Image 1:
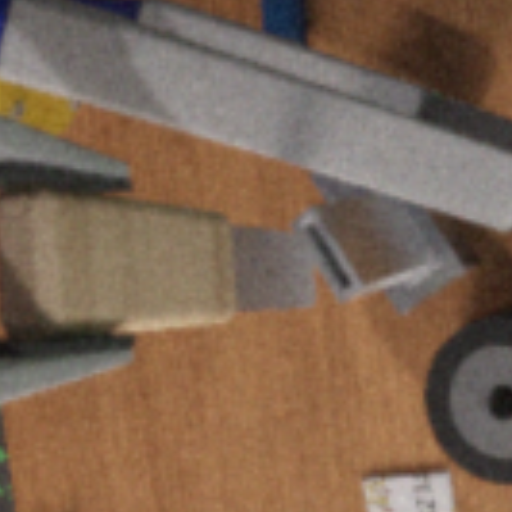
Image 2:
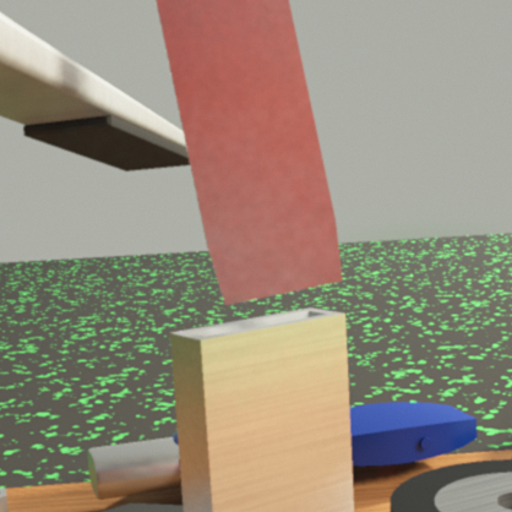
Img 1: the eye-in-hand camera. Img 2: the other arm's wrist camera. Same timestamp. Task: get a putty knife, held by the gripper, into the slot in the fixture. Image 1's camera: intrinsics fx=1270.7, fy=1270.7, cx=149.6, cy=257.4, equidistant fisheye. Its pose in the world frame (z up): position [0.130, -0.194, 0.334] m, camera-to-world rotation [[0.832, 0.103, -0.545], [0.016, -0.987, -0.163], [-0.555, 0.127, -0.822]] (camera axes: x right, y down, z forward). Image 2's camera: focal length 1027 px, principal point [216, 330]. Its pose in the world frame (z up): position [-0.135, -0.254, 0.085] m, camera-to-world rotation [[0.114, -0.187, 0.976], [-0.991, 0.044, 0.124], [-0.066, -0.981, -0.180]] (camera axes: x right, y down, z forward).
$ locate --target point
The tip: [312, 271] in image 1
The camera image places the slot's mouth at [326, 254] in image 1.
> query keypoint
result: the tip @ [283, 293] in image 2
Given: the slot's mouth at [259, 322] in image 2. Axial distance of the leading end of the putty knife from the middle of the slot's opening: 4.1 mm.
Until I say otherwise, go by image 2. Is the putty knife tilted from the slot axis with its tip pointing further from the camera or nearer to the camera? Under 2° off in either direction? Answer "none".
Nearer
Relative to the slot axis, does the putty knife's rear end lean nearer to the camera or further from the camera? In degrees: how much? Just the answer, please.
11° further
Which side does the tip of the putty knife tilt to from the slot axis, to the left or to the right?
Right
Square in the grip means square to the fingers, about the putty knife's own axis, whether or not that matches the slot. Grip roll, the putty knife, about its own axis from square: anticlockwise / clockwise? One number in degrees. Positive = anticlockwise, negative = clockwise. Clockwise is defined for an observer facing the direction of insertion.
+3
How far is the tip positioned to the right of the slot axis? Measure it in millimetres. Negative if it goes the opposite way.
+3.5
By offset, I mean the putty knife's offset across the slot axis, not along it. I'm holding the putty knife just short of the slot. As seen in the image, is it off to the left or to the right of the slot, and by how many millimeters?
To the right, 3.5 mm
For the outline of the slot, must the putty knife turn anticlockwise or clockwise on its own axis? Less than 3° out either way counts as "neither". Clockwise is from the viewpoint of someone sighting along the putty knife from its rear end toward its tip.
Anticlockwise
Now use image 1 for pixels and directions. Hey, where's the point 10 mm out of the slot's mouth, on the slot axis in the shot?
[307, 260]
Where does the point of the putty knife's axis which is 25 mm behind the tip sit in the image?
[282, 270]
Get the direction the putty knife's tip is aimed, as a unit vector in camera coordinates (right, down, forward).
[0.39, 0.02, 0.92]
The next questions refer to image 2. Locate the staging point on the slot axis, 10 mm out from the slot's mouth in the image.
[255, 248]
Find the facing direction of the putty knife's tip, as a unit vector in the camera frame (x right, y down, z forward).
[0.21, 0.98, -0.02]
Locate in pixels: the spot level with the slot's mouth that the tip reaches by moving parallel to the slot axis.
[285, 323]
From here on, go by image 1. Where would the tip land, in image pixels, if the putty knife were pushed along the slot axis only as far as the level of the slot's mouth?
[319, 268]
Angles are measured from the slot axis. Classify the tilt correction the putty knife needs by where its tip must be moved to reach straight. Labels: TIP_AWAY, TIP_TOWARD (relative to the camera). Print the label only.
TIP_TOWARD
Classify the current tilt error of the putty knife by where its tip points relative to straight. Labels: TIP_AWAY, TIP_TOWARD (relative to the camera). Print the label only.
TIP_AWAY
